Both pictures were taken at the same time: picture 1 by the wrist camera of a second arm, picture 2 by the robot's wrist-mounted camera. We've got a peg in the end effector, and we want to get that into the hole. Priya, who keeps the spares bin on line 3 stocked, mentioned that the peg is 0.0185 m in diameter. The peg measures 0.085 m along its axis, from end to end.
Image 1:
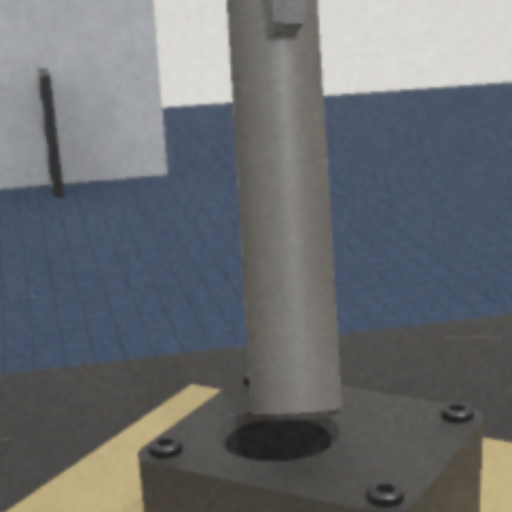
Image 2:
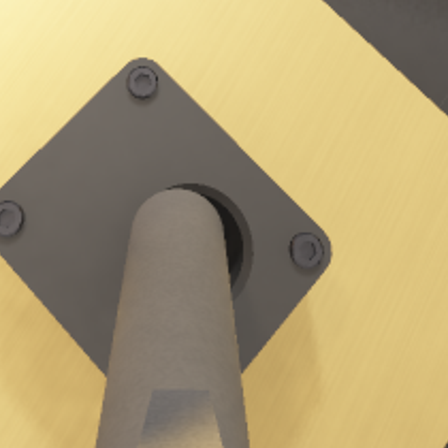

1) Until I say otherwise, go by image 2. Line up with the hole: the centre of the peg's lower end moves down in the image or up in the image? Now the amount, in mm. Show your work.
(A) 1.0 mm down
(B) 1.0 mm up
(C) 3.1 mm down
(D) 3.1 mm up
Tip at (177, 233), hole at (191, 249)
Gap along the axis ≈ 4.4 mm
Pushed straight in, it lands at (175, 232)
Its miss has a component of 16.7 px up in the image
Scale that way ≈ 5.32 px/mm
Offset = 16.7 / 5.32 = 3.1 mm
Answer: C

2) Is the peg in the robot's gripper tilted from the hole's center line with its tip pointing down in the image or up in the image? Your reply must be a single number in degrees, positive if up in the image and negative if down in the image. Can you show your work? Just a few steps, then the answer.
Tip at (177, 233)
30 mm back along its center line: (175, 306)
If it were straight, that would be at (191, 233)
The difference has a component of 72.8 px down in the image
At about 6.7 px/mm, that's 72.8 / 6.7 = 10.9 mm
Its rear end leans asin(10.9 / 30) = 21° that way, so its tip points up in the image
Answer: +21

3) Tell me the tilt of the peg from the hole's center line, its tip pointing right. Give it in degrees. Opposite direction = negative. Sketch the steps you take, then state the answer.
Tip at (177, 233)
30 mm back along its center line: (175, 306)
If it were straight, that would be at (191, 233)
The difference has a component of 14.5 px left
At about 6.05 px/mm, that's 14.5 / 6.05 = 2.4 mm
Its rear end leans asin(2.4 / 30) = 5° that way, so its tip points right
Answer: +5

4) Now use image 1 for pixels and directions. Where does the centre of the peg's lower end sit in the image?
(297, 417)

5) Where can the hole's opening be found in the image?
(278, 433)

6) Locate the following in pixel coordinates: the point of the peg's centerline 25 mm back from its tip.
(289, 293)

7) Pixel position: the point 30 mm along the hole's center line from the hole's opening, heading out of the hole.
(272, 294)

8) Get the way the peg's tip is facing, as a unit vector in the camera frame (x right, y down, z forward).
[0.06, 1.00, 0.03]

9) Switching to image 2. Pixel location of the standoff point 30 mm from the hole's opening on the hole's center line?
(207, 253)

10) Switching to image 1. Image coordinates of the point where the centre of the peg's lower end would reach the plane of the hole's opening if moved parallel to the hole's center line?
(297, 436)

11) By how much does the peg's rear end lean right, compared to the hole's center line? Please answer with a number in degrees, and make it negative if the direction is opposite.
-1

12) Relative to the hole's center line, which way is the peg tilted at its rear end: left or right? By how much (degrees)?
1° left

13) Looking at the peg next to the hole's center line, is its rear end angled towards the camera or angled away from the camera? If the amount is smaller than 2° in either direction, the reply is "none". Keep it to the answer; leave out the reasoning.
away
